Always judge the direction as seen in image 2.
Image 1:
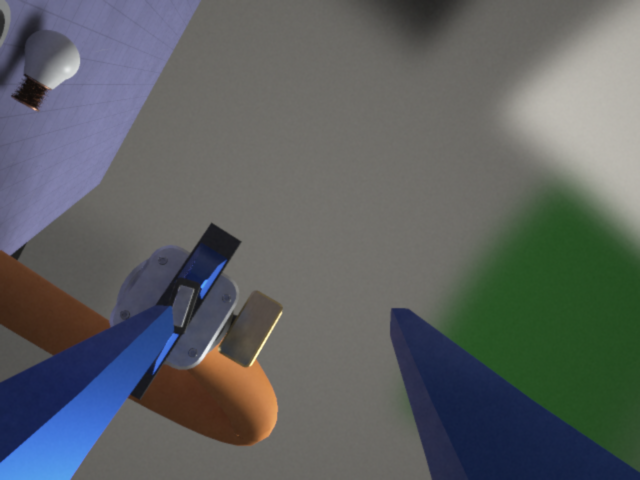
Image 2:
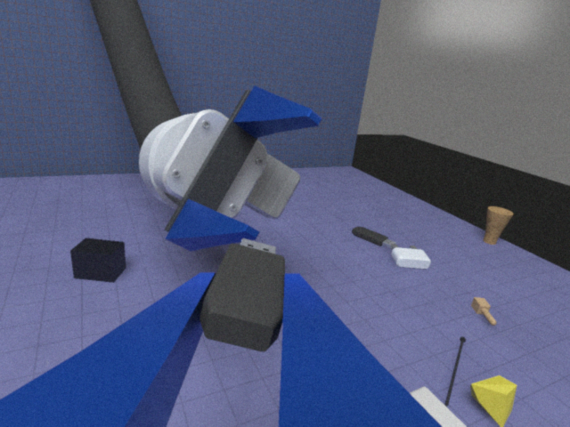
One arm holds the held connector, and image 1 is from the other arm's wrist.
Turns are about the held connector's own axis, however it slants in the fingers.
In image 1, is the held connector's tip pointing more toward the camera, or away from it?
Toward
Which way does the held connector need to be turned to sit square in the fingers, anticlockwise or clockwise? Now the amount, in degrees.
15 degrees anticlockwise
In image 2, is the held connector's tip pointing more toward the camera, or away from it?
Away
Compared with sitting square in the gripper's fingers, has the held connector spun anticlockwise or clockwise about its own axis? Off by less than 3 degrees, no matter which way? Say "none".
Clockwise
